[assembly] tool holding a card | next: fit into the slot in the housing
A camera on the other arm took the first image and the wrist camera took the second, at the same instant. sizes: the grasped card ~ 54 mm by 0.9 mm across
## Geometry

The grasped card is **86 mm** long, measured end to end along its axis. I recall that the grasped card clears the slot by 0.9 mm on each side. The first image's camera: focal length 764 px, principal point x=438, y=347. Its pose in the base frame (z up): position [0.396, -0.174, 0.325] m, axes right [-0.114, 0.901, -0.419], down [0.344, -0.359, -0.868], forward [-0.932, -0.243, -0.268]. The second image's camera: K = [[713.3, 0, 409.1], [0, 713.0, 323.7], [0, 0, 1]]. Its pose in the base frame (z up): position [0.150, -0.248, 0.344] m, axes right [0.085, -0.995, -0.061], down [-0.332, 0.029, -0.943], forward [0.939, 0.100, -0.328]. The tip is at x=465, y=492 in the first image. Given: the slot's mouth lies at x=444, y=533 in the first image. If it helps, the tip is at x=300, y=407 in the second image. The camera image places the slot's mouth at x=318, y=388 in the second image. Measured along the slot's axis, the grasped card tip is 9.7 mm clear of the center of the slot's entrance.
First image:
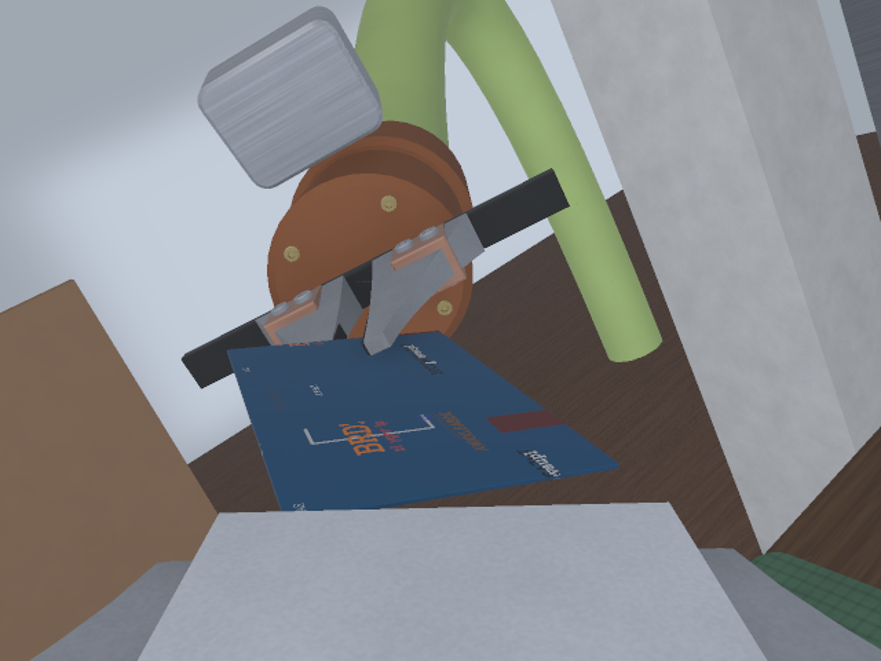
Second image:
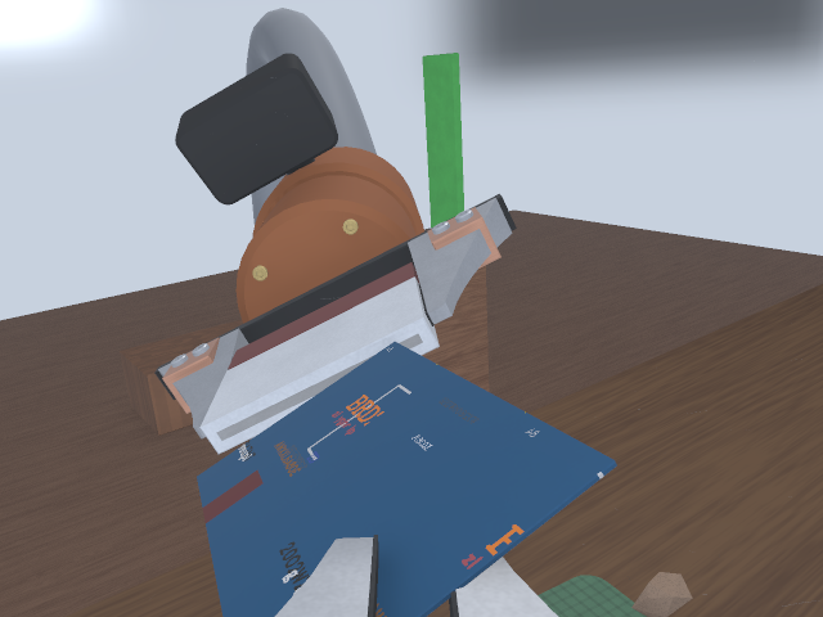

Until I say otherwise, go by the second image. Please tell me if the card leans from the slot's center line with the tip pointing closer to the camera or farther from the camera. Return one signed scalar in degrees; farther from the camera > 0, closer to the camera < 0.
13

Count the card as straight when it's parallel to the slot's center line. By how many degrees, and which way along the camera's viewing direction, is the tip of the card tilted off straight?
13° away from the camera

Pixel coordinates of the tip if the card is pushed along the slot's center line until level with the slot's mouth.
x=303, y=389

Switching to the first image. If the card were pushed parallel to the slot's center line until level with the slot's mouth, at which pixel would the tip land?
x=468, y=525

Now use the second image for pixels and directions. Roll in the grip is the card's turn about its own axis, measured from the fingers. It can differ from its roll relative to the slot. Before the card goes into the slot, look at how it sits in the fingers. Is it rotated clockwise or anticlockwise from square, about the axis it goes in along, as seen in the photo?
It's rotated anticlockwise from square.

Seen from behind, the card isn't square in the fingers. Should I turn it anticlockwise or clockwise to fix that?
clockwise

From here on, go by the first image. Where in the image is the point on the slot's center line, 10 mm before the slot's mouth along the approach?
x=443, y=499

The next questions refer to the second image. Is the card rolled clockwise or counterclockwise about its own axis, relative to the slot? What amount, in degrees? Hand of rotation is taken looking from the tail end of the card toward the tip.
counterclockwise, 2°

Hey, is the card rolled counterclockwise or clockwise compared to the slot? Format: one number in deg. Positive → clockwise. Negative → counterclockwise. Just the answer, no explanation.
-2

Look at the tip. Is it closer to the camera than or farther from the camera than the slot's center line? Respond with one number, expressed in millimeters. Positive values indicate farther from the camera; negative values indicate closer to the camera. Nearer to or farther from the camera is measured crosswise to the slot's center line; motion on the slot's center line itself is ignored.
1.1

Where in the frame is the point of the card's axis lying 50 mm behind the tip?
x=360, y=487

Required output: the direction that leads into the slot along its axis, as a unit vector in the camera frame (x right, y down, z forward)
[-0.05, -0.34, 0.94]

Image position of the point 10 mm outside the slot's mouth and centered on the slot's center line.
x=315, y=406

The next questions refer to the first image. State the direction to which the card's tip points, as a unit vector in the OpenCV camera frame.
[0.34, 0.27, -0.90]

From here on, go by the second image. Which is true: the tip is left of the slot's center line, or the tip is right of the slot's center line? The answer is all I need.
left

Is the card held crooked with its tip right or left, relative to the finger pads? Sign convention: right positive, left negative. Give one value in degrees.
-20

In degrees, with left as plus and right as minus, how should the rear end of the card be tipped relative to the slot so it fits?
+15°

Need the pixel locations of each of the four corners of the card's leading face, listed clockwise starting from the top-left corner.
x=202, y=472, x=389, y=344, x=391, y=347, x=204, y=475

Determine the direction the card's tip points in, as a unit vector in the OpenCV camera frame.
[-0.34, -0.15, 0.93]
